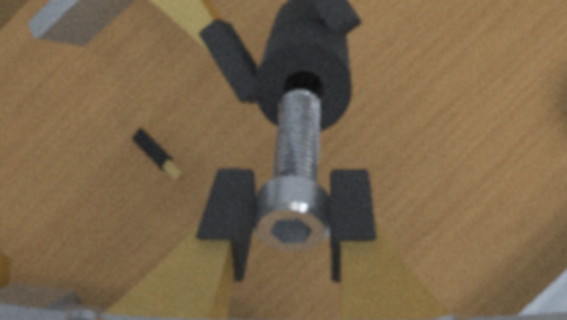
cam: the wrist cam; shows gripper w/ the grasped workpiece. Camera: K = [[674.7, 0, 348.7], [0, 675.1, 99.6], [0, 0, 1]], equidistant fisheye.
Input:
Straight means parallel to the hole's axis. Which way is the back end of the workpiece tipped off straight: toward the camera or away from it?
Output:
The back end is tipped away from the camera.
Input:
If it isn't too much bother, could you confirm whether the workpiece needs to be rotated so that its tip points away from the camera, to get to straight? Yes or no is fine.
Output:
Yes
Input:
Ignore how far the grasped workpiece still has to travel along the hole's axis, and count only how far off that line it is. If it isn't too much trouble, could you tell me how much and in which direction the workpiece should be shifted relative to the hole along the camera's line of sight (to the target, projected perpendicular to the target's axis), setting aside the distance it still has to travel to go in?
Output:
1 mm away from the camera
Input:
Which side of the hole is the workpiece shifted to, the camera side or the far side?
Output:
The camera side, 1 mm.
